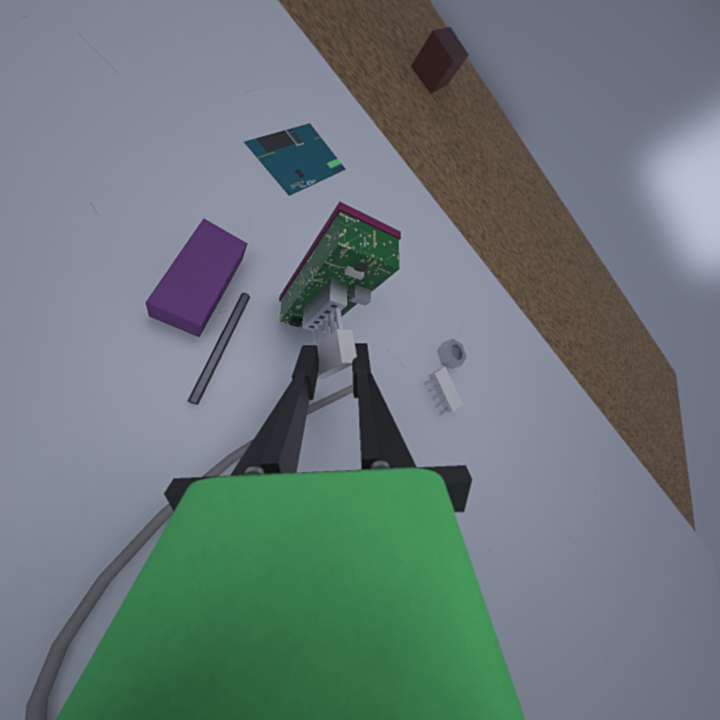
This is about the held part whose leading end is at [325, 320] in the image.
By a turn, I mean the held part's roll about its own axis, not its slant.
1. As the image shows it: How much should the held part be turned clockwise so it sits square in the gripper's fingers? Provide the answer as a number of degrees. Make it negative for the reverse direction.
-30.3
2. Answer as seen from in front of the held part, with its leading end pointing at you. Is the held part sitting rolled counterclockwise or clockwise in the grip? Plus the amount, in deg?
counterclockwise, 30.3 deg
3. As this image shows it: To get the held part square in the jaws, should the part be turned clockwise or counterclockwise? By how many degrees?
counterclockwise, 30.3 deg
